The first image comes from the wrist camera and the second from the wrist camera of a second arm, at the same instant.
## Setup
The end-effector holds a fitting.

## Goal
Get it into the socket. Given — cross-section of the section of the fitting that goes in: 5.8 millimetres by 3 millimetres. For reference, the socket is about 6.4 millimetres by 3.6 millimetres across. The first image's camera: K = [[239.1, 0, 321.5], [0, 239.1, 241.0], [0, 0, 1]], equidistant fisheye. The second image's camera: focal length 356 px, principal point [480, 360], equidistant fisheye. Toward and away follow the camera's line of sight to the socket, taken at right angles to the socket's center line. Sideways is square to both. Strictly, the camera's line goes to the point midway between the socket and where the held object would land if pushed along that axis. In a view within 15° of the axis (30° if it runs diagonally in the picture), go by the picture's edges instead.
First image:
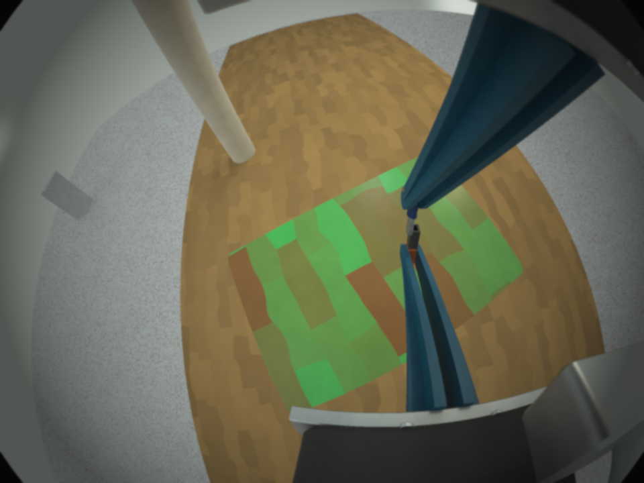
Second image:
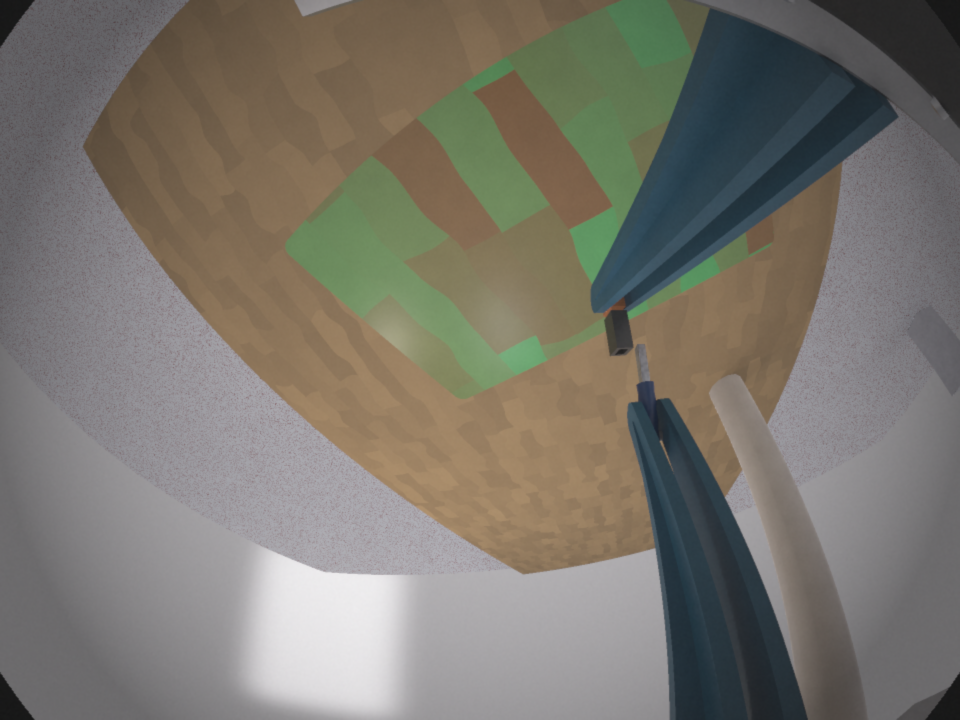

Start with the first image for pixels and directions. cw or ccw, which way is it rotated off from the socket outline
ccw

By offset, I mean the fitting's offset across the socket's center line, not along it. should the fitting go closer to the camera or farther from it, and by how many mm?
farther from the camera, 6.8 mm

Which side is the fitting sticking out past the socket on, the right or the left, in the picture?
left

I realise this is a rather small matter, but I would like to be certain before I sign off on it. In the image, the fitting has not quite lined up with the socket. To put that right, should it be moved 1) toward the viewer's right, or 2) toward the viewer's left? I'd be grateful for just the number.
1
